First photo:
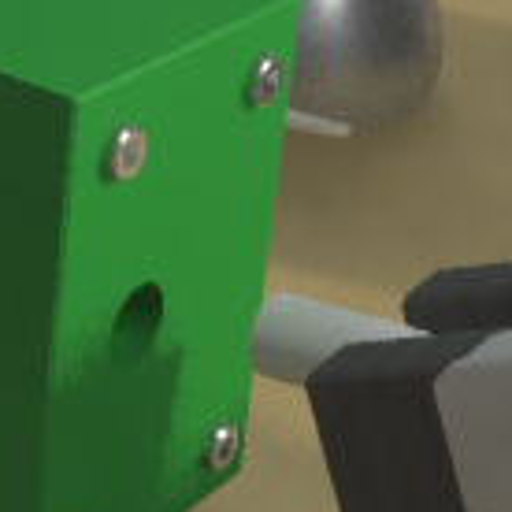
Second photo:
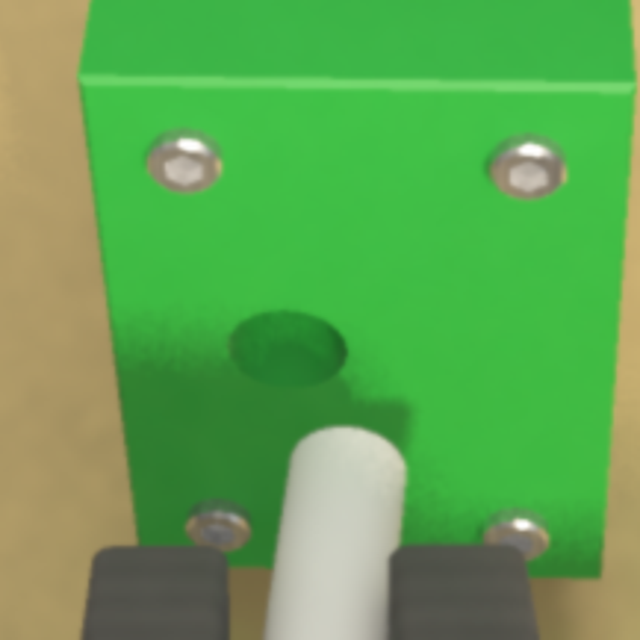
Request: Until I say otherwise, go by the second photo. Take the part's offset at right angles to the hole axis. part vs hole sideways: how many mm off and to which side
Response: 3.8 mm, right

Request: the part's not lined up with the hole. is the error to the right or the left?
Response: to the right

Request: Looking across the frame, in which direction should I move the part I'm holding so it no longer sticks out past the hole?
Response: To the left.

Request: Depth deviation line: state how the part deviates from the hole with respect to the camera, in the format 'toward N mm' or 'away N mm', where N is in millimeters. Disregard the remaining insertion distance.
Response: toward 1.7 mm

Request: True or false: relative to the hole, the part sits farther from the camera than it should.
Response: False

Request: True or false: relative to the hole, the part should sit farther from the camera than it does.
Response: True

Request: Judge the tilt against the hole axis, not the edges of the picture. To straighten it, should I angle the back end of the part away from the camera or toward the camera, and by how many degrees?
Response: Away from the camera, 8 degrees

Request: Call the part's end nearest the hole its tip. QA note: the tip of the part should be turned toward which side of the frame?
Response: Left

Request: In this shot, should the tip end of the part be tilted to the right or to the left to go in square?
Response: It should be tilted to the left.

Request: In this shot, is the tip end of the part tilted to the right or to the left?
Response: It's tilted to the right.
